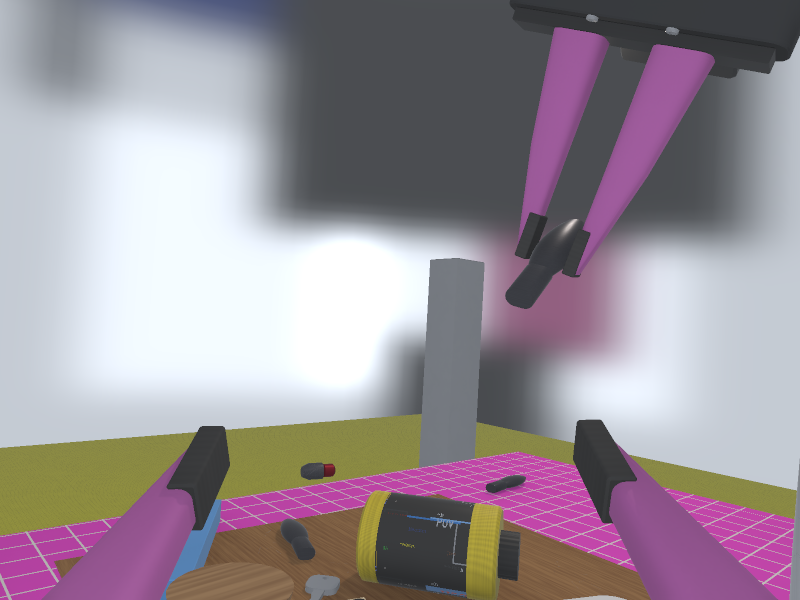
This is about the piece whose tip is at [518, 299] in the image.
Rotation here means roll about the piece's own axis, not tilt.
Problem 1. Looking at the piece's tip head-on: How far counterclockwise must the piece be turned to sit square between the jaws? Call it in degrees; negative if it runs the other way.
-6

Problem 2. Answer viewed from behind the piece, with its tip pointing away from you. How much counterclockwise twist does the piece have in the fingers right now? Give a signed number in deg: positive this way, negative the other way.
-6

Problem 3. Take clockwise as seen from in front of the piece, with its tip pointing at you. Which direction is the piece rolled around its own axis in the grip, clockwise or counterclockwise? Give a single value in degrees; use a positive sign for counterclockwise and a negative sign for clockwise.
+6

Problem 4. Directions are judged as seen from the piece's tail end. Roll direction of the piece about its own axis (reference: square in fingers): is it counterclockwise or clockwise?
clockwise
